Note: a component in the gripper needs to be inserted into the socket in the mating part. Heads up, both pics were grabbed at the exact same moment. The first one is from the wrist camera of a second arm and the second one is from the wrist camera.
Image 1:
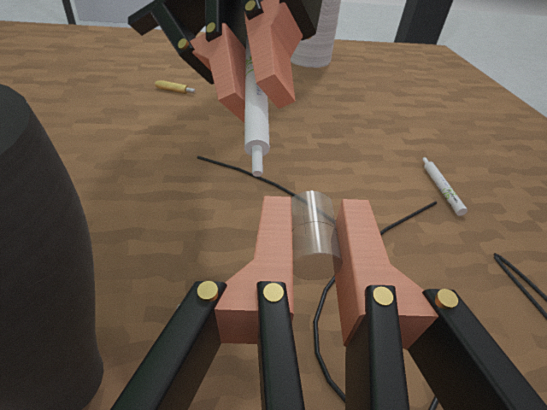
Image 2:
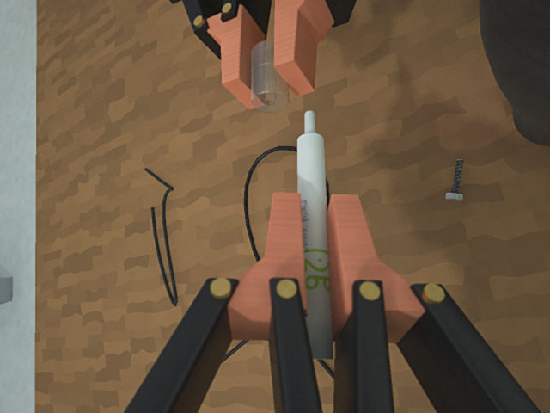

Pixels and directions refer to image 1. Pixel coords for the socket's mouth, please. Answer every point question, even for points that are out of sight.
(309, 205)
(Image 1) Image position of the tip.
(257, 173)
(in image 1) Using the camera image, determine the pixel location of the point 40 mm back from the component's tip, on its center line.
(256, 98)
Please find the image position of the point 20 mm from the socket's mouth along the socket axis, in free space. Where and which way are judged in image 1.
(304, 165)
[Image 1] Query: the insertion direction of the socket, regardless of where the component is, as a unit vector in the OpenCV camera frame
[0.02, 0.75, -0.66]
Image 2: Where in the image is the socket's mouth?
(270, 102)
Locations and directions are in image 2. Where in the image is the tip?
(309, 113)
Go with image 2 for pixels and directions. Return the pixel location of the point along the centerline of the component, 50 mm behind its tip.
(313, 245)
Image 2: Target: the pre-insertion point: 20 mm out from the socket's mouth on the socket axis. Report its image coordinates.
(271, 148)
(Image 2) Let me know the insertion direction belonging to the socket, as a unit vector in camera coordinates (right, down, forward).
[-0.02, -0.96, 0.29]
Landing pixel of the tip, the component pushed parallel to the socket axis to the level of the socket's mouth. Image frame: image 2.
(308, 85)
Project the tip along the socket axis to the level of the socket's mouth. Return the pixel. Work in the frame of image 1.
(257, 198)
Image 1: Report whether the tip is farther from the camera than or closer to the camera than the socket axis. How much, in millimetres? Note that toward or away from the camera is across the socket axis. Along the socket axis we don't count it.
Closer, 5 mm
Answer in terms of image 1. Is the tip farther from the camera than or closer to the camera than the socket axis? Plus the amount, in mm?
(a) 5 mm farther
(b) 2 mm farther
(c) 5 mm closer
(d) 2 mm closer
c
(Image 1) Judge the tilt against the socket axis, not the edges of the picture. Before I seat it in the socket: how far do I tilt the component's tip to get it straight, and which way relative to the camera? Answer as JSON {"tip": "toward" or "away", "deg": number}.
{"tip": "toward", "deg": 8}
